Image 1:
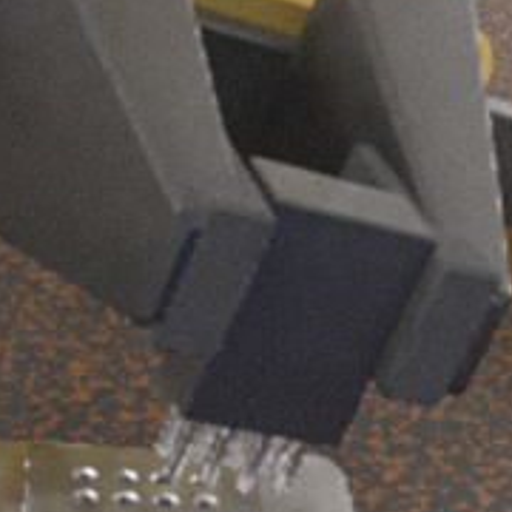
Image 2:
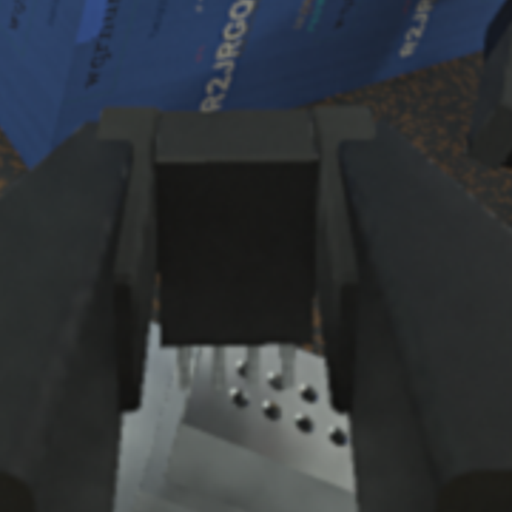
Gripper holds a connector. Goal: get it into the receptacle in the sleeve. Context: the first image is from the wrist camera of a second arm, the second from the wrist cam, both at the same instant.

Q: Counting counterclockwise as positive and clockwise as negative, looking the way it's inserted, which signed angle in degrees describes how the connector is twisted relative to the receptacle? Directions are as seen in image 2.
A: 12°
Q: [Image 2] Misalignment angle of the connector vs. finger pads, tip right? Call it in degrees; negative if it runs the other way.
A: 0
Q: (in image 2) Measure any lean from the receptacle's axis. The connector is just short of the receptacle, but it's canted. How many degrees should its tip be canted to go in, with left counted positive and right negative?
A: +15°
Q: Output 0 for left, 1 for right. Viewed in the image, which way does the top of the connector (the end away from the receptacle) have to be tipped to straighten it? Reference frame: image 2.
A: 1
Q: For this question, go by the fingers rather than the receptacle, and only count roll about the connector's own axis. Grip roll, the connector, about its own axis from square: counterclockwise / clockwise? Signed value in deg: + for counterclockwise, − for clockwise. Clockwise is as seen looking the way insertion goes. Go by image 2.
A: 1
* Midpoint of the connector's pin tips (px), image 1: (219, 472)
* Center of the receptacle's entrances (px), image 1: (145, 488)
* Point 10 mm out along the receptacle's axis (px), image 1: (155, 389)
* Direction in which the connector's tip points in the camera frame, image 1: [-0.39, 0.84, 0.38]
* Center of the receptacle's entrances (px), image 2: (290, 402)
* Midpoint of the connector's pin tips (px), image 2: (235, 369)
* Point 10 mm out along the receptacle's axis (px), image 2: (318, 330)
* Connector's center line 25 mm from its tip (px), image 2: (235, 159)
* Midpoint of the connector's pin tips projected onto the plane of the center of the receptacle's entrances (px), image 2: (231, 382)
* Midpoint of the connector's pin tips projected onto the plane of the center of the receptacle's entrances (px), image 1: (217, 489)
